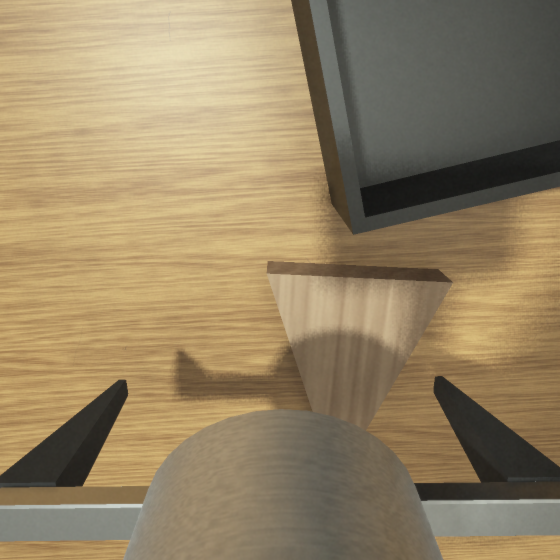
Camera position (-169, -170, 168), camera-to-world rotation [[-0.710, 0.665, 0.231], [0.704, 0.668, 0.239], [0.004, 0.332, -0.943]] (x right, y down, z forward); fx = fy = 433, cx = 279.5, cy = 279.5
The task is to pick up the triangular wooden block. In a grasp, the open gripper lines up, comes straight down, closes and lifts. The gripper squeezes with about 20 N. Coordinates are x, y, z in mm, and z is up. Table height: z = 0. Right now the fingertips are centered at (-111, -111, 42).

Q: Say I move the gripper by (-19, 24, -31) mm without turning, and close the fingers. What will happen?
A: It's held firmly, and lifts cleanly.
